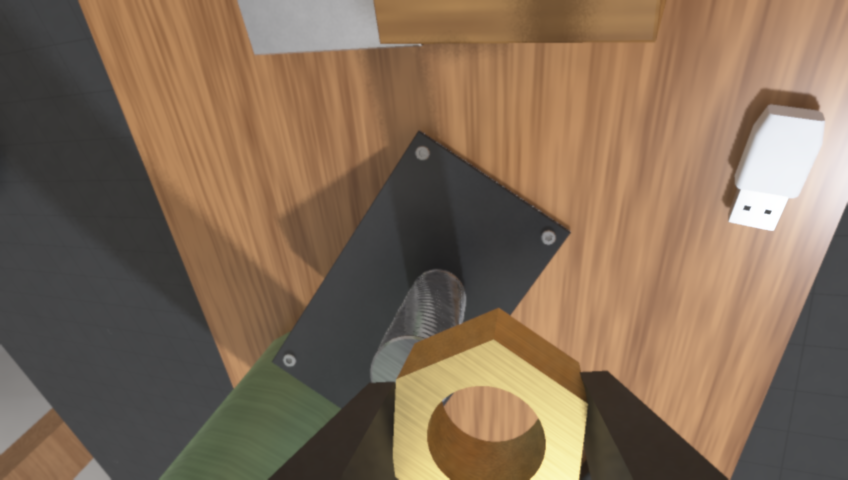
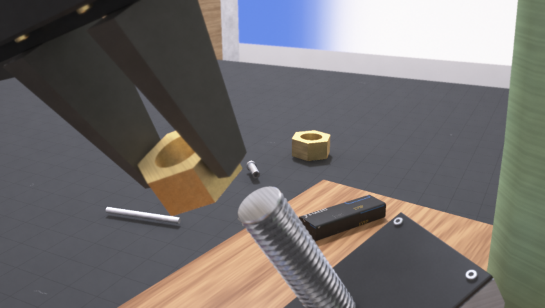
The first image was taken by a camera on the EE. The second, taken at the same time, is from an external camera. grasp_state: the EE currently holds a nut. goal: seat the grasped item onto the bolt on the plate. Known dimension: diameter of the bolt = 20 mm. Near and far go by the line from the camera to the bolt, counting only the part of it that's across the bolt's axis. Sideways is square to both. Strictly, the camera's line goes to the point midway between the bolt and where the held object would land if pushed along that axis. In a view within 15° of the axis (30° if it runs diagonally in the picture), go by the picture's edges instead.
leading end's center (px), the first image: (491,395)
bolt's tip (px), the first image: (410,376)
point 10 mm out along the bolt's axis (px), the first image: (404,395)
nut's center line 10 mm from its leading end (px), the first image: (488,420)
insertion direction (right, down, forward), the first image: [0.12, -0.17, 0.98]
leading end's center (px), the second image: (200,182)
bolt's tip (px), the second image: (258,203)
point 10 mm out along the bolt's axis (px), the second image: (245,185)
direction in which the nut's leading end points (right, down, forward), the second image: [0.41, 0.76, 0.51]
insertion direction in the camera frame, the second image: [0.48, 0.73, 0.49]
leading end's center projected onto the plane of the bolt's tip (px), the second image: (220,209)
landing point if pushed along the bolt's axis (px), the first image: (491,366)

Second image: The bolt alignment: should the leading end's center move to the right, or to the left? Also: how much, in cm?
1.32 cm right

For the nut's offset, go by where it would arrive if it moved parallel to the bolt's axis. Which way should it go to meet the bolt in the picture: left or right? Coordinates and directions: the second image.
Right

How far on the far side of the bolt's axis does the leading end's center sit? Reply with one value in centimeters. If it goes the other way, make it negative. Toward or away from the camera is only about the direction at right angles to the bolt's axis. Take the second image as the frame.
+1.32

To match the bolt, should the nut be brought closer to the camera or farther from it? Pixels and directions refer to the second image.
Closer

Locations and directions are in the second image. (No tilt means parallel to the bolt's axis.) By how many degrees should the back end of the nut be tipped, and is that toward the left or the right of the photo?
3.9°, toward the left.

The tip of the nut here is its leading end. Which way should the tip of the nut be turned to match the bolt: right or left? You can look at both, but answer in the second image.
Right

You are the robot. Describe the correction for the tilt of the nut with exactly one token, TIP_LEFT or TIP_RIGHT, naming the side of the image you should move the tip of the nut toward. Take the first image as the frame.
TIP_LEFT
